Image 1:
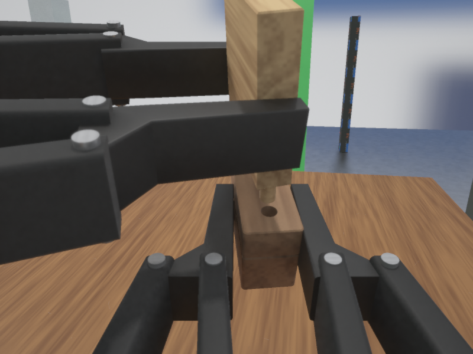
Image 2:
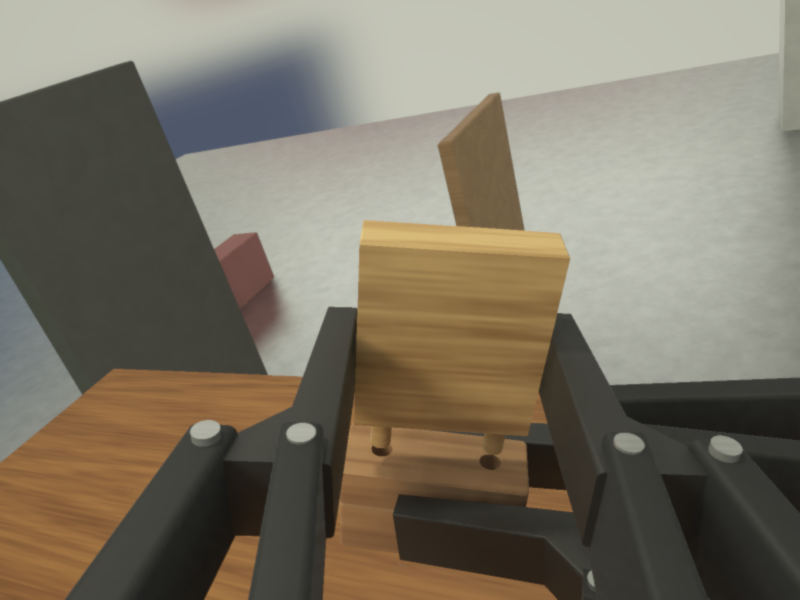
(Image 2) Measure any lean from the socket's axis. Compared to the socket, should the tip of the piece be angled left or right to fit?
Right.

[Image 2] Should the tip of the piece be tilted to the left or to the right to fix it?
The tip should be tilted to the right.

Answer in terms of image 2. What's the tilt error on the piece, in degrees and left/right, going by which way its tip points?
2° left

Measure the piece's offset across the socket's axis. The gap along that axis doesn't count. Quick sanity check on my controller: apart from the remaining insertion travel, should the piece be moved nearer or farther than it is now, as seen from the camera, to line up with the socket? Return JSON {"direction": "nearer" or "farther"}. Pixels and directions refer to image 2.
{"direction": "farther"}

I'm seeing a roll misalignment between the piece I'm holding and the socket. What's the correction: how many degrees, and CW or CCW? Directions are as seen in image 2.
6° CW

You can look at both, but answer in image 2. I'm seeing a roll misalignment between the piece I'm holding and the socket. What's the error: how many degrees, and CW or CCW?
6° CCW

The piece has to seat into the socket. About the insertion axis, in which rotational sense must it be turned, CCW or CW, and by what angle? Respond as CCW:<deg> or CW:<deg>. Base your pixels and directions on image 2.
CW:6

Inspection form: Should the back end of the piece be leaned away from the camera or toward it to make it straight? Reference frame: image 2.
The back end should be leaned 3° away from the camera.

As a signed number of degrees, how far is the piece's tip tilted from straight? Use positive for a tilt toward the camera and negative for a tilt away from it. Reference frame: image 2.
-3°
